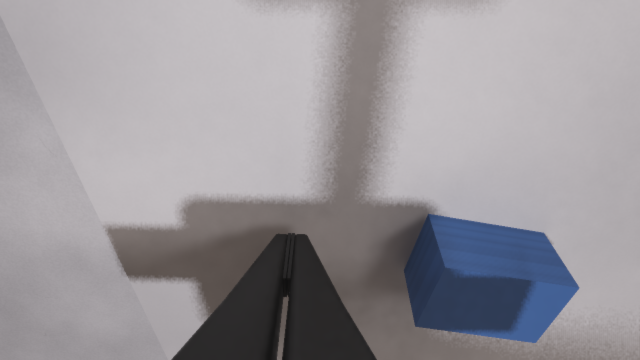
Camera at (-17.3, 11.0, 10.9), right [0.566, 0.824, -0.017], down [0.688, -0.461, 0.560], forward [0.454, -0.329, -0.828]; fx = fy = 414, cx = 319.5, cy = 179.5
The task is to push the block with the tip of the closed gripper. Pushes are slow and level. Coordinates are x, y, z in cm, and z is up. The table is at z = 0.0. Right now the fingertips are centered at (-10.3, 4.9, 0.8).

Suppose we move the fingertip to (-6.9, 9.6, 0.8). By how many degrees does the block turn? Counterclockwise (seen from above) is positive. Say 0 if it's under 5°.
-23

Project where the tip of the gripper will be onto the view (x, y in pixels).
(471, 247)

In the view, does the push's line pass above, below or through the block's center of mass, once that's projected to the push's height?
Above it
